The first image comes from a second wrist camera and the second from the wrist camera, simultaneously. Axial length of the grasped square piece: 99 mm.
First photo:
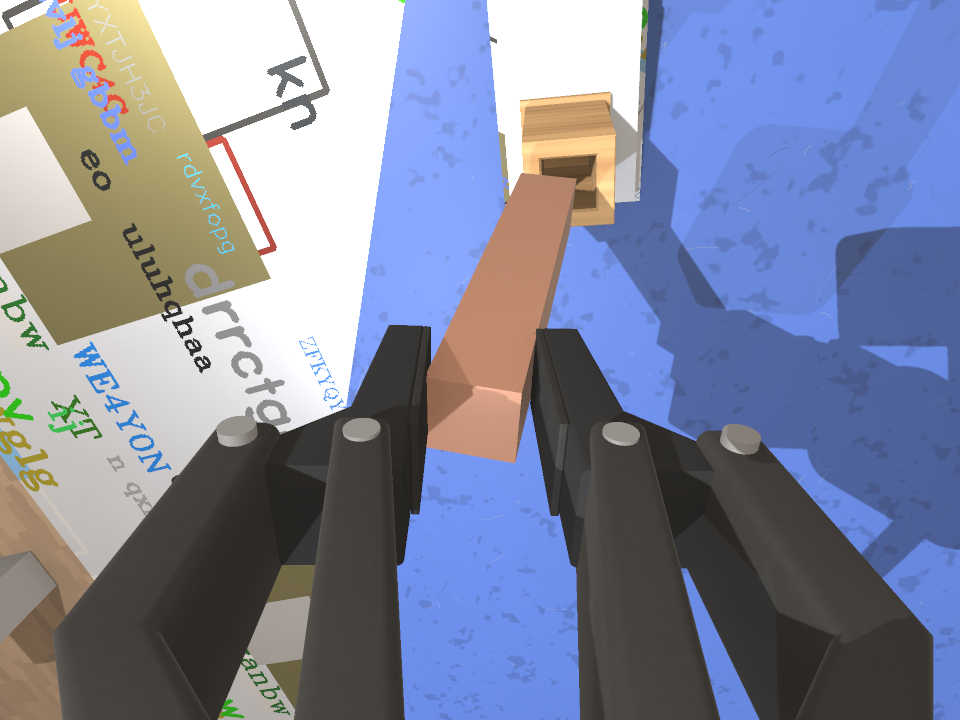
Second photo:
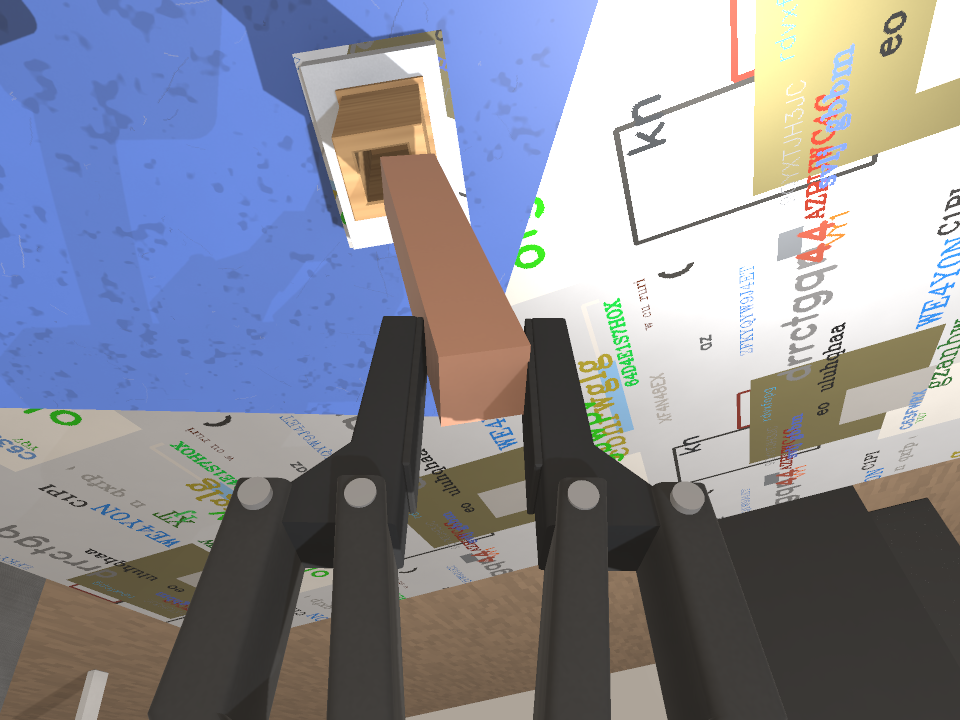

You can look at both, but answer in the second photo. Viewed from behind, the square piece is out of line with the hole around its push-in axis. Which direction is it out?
Clockwise
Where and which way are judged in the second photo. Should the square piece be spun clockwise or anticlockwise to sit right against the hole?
anticlockwise
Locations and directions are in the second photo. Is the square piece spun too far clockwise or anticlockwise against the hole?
clockwise
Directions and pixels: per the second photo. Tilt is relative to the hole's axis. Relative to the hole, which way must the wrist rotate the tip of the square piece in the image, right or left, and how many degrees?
Right, 7 degrees
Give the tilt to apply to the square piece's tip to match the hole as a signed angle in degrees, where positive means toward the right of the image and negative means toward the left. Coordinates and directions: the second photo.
+7°
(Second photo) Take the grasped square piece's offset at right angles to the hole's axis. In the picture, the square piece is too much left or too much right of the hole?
Too much right
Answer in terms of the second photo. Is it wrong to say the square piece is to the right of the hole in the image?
No
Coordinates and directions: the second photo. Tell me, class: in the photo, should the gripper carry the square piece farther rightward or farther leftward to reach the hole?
It should carry it farther leftward.
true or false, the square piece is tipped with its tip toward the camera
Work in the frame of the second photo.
false
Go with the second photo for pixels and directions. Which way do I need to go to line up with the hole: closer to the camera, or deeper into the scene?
Deeper into the scene.
